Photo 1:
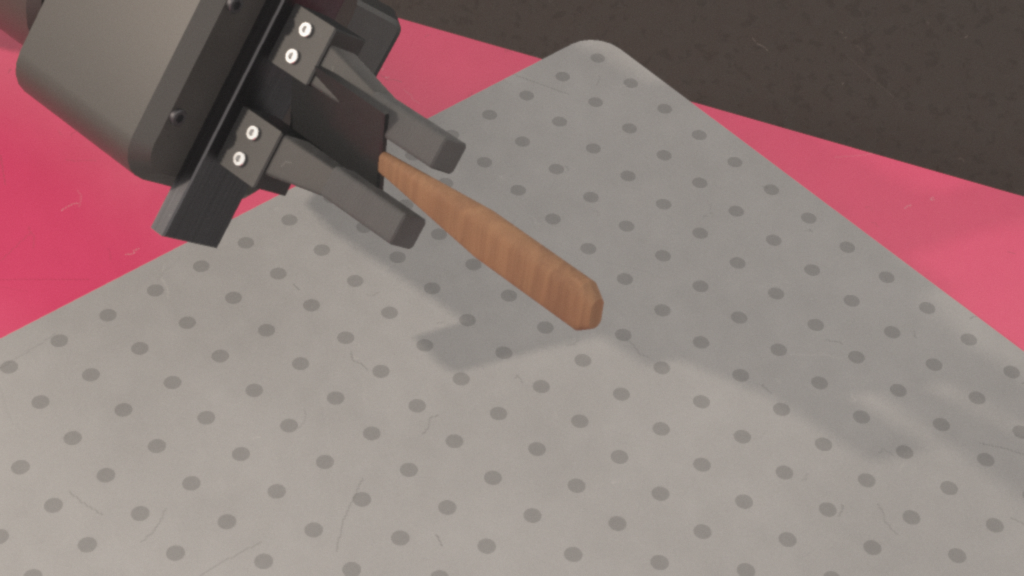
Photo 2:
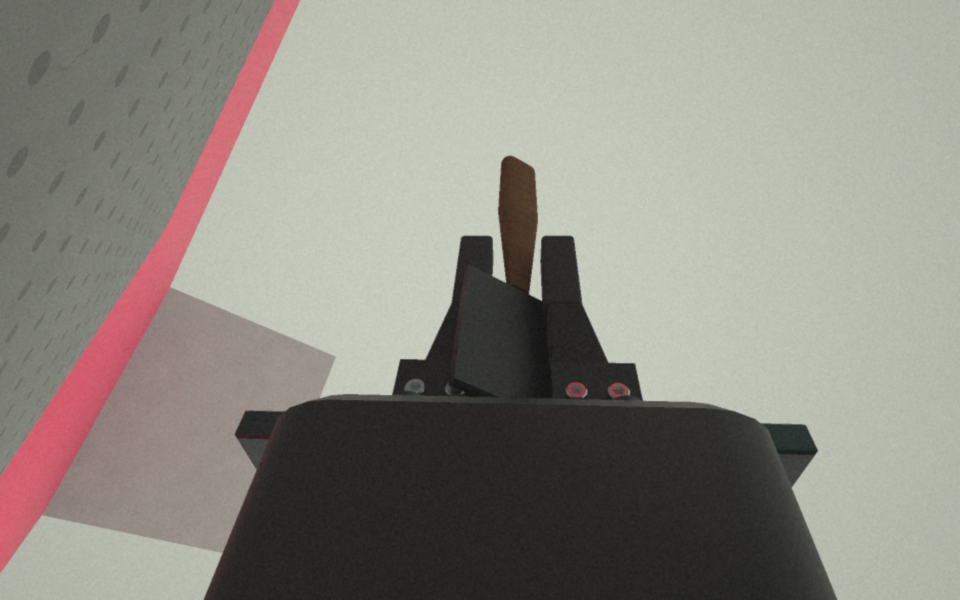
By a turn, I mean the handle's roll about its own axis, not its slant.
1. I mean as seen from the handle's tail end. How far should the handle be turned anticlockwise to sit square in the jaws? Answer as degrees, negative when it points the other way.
31
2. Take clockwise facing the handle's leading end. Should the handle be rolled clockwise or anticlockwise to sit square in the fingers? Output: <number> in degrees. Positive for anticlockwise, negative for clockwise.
-31
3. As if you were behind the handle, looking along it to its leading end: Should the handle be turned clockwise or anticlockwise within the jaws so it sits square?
Anticlockwise
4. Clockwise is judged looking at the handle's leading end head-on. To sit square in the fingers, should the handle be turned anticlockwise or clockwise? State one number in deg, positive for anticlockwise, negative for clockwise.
-31
